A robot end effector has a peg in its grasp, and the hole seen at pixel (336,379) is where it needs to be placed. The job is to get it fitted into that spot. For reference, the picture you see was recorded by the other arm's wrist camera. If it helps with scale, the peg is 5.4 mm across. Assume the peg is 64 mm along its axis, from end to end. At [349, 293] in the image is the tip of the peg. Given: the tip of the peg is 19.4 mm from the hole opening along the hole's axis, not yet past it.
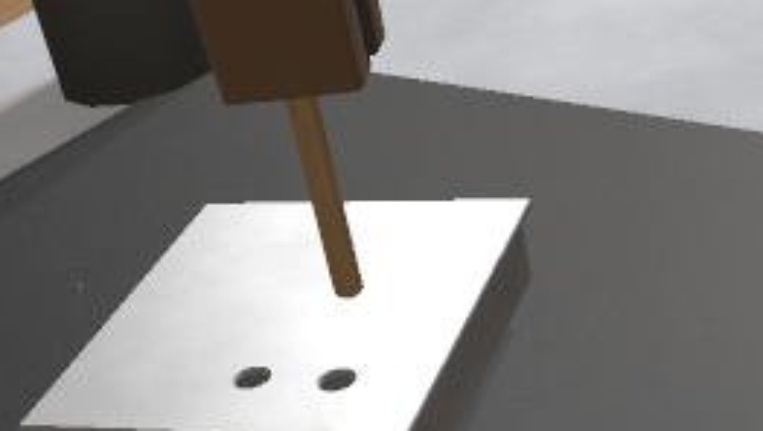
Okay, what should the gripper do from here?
Move the peg 6.4 mm to the left and 3.3 mm away from the viewer. Then slide it straight in.
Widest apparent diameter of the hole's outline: 35 px
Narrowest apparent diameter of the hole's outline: 18 px
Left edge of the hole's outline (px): [319, 384]
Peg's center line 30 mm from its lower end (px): [313, 146]
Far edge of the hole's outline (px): [334, 370]
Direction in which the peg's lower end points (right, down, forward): [0.17, 0.83, 0.54]
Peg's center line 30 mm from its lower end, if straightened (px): [313, 146]
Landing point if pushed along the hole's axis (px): [371, 380]
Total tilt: 0°
